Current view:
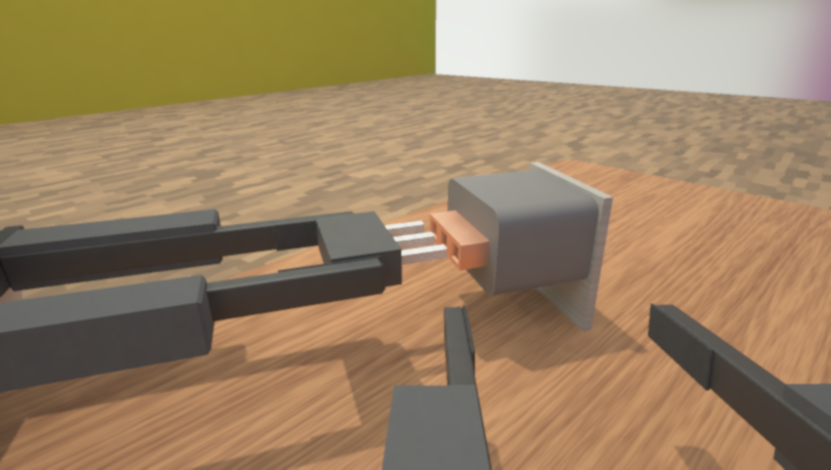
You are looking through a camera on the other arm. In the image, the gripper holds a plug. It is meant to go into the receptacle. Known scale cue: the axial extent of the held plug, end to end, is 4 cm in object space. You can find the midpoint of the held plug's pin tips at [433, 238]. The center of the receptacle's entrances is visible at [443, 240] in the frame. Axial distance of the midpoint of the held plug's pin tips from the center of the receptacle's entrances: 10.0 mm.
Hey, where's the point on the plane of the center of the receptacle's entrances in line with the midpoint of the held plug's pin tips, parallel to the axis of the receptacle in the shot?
[458, 234]
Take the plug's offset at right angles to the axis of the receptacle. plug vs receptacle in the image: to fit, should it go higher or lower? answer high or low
low
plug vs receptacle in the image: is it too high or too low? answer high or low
high
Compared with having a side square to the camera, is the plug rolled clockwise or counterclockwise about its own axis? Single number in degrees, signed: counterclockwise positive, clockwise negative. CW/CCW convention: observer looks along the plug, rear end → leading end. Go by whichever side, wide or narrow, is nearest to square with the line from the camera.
-25
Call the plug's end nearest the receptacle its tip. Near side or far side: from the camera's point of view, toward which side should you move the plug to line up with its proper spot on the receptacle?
Far side
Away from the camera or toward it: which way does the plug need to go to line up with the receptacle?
away
